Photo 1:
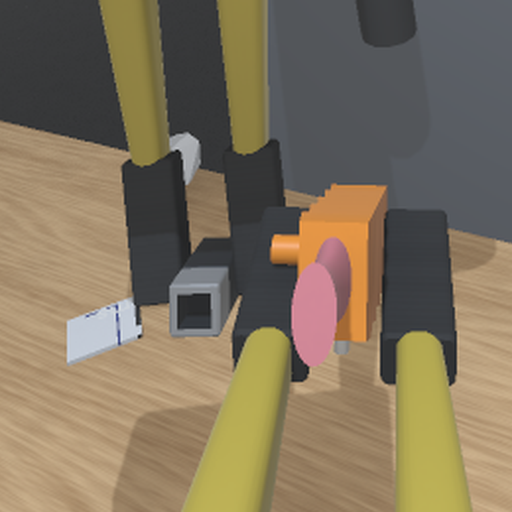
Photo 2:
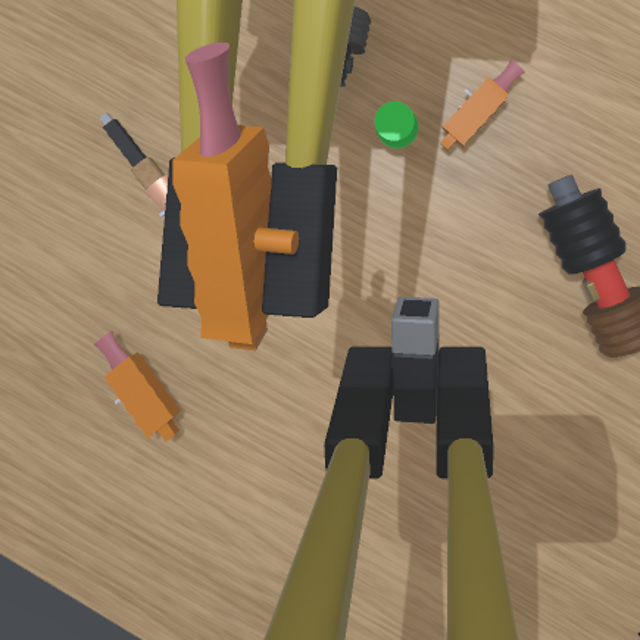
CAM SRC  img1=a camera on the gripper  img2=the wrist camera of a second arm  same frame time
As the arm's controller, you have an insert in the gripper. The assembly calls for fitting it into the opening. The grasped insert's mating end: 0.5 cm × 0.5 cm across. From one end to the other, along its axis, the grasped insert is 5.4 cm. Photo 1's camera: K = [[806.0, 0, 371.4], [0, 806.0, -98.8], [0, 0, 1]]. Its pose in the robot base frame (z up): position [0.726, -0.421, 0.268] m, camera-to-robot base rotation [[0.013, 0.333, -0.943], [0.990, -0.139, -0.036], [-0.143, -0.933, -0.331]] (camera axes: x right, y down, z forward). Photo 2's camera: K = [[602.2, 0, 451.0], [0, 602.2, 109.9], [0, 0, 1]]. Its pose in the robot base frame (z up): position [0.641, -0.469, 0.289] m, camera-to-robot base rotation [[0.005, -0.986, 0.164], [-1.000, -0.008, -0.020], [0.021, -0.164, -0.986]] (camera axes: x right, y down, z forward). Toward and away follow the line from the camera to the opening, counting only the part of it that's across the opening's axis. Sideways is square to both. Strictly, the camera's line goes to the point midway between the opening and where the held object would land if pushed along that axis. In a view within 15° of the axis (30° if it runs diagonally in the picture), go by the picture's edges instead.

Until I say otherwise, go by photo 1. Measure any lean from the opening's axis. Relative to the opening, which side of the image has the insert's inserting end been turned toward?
Right

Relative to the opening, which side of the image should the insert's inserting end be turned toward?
Left

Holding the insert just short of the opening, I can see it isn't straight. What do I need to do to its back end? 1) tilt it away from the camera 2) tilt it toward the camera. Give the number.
1

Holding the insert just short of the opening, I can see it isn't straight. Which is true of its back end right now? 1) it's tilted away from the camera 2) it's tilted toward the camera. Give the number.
2

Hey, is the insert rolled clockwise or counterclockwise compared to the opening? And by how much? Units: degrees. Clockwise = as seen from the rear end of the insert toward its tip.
clockwise, 2 degrees

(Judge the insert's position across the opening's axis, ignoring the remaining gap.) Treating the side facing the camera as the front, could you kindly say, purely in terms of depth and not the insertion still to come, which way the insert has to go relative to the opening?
Toward the back

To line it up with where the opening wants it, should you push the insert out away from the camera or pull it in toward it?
Push out
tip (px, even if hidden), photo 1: (362, 225)
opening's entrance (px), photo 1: (194, 311)
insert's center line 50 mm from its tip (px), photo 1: (320, 302)
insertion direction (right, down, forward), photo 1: [0.03, 0.07, 1.00]
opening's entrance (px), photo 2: (415, 308)
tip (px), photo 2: (248, 339)
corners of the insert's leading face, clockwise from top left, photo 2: (241, 327), (267, 330), (256, 351), (229, 348)
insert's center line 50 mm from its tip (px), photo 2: (212, 80)
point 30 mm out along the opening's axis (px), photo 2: (413, 165)
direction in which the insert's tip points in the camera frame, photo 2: [-0.02, 0.92, 0.40]
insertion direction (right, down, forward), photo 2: [0.00, 0.97, 0.24]
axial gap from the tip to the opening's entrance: 0.6 mm
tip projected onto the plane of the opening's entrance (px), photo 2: (249, 342)
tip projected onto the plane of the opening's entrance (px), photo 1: (362, 223)

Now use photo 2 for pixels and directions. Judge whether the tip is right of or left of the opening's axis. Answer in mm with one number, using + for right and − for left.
-31.2

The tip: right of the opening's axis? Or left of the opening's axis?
left
